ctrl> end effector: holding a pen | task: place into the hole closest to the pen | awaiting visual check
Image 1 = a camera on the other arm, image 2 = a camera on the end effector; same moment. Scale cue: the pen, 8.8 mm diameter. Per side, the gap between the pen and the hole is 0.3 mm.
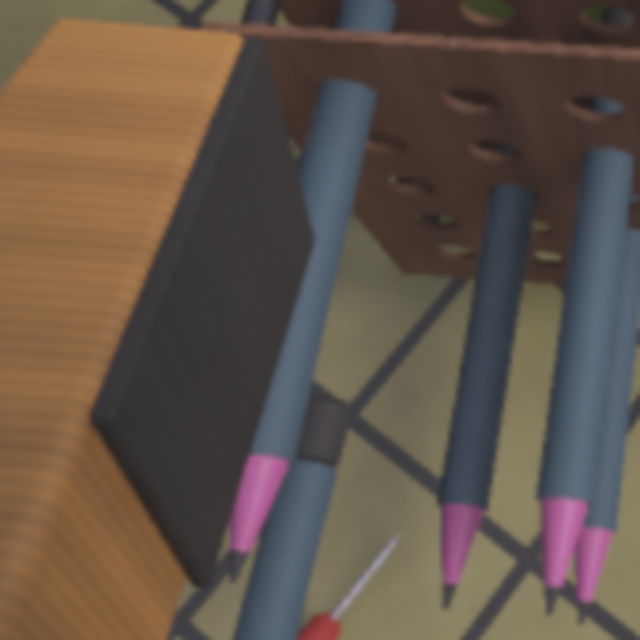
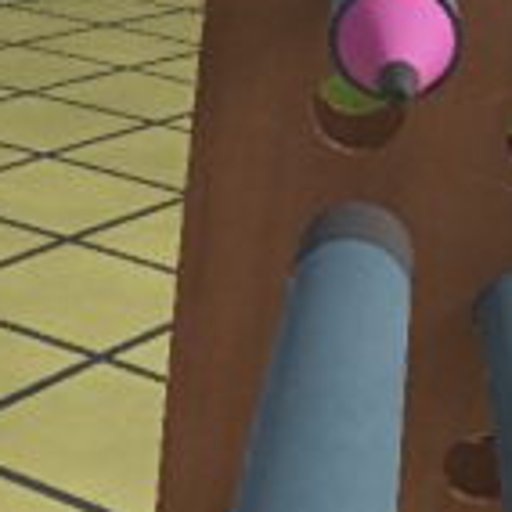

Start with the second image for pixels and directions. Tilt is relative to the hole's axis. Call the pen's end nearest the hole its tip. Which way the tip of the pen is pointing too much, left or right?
It points too much to the right.
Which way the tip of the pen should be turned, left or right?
It should be turned to the left.
